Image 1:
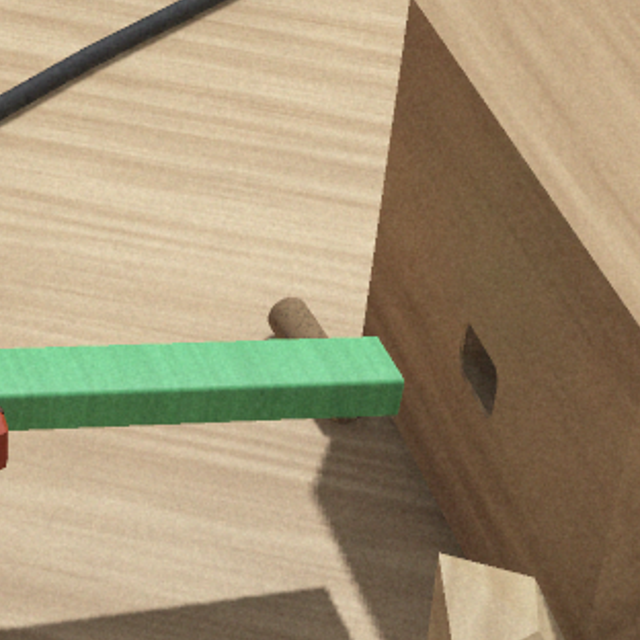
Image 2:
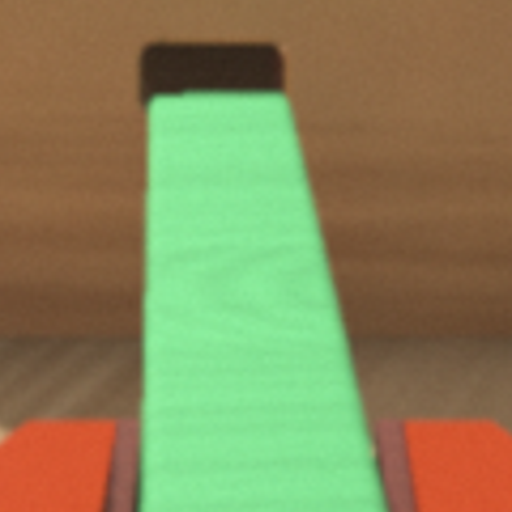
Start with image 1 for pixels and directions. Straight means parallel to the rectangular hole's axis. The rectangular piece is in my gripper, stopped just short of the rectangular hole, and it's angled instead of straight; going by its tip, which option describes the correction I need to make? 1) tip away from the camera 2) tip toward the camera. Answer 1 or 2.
2
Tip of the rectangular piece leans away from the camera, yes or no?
Yes
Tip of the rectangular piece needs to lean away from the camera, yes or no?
No
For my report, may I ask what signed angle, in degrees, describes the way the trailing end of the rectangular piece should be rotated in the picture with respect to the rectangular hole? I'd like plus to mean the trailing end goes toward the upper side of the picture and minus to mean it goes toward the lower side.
-2°
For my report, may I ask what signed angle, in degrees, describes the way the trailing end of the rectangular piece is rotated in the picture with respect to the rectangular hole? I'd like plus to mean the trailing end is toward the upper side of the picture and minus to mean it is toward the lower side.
+2°
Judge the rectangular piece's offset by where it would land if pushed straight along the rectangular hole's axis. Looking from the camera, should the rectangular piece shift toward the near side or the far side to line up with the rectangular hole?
Far side
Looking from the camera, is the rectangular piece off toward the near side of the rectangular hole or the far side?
Near side
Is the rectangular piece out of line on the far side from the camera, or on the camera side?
On the camera side, 1.4 mm.
